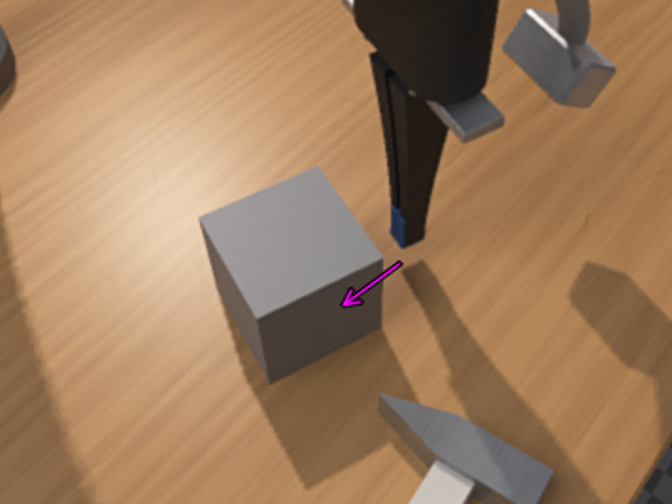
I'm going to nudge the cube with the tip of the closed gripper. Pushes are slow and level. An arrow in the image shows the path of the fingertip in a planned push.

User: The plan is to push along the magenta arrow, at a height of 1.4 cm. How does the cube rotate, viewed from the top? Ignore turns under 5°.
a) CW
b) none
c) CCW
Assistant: a
